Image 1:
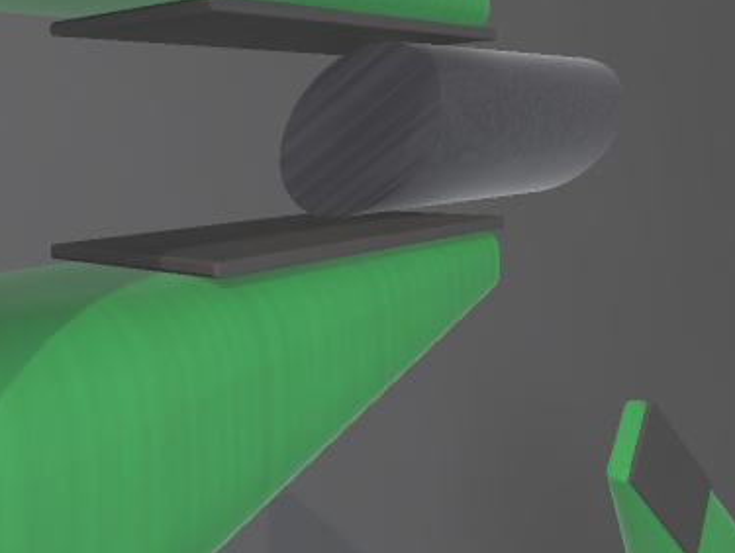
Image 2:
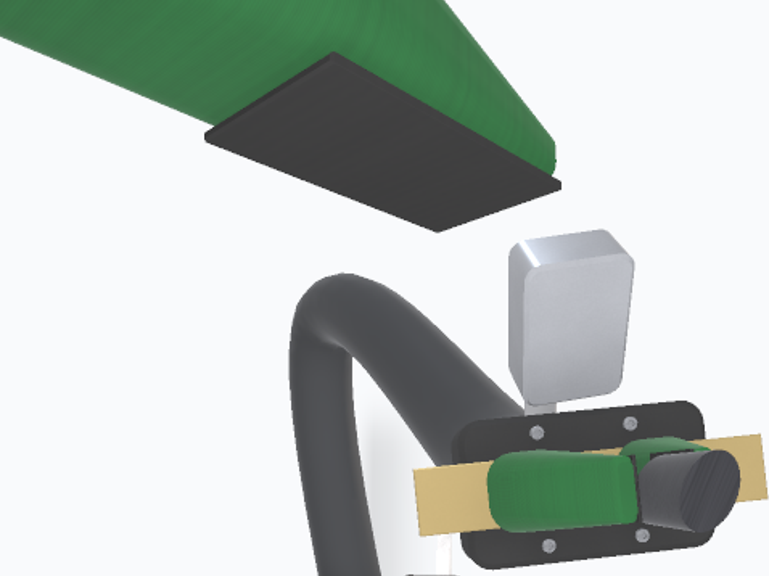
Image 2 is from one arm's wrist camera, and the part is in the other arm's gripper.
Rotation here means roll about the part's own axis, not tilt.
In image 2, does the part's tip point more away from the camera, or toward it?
toward

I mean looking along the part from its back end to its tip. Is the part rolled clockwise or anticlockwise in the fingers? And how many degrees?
30 deg anticlockwise

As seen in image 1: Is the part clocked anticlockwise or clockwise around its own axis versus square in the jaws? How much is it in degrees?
30 deg anticlockwise

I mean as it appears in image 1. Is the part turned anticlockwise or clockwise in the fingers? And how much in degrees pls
30 deg anticlockwise
